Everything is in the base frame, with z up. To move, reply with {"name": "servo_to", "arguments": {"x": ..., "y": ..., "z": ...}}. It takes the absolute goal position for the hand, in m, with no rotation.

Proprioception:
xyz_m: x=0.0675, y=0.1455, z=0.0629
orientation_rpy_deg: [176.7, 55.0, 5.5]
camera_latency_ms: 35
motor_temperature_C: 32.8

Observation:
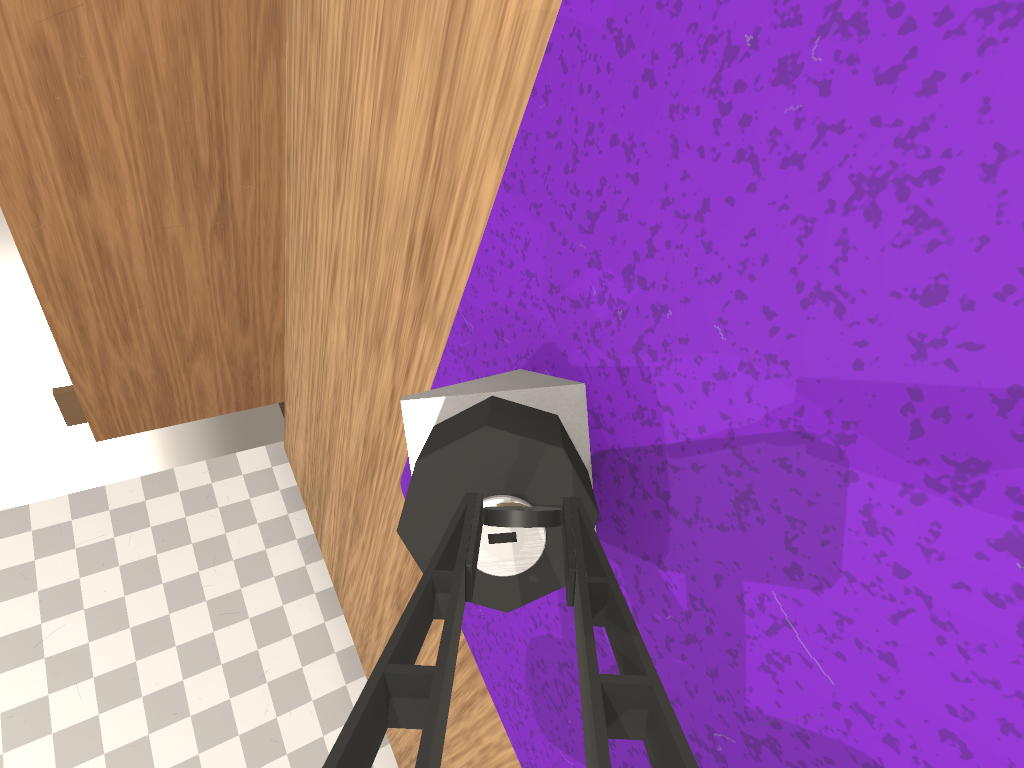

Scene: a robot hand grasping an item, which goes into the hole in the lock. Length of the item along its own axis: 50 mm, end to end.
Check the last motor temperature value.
32.8 C

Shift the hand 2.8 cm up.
{"name": "servo_to", "arguments": {"x": 0.0675, "y": 0.1455, "z": 0.0909}}
